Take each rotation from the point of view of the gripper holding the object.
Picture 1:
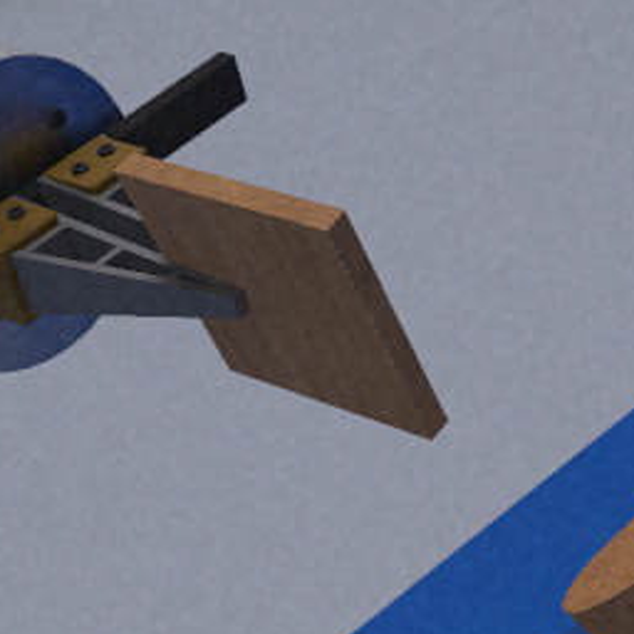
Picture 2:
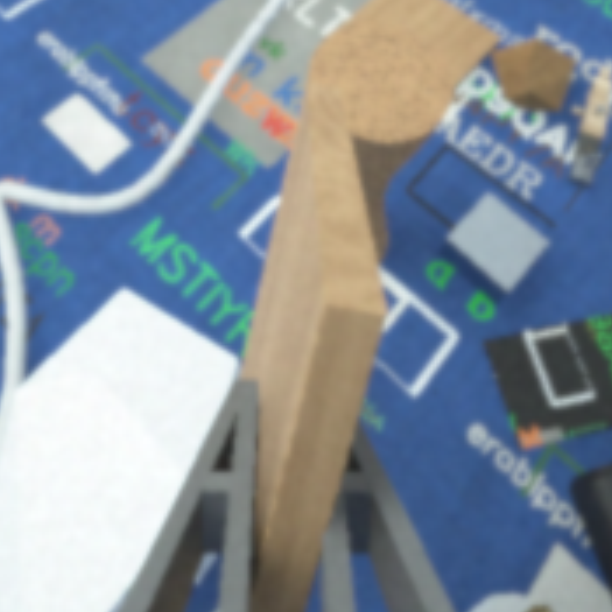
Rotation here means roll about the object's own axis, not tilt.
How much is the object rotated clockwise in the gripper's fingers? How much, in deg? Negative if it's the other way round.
12
